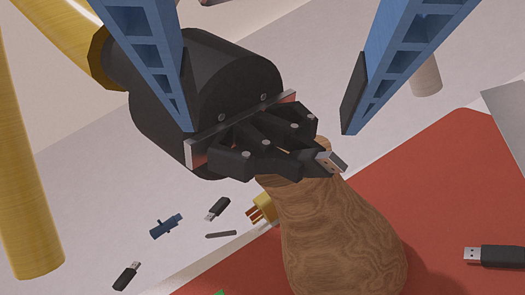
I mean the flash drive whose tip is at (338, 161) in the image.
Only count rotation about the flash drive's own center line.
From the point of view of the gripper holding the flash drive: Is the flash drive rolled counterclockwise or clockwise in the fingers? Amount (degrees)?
clockwise, 25.1°

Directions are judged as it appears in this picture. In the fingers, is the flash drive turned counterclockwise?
yes

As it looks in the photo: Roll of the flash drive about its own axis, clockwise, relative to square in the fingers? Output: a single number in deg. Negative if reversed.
-25.1
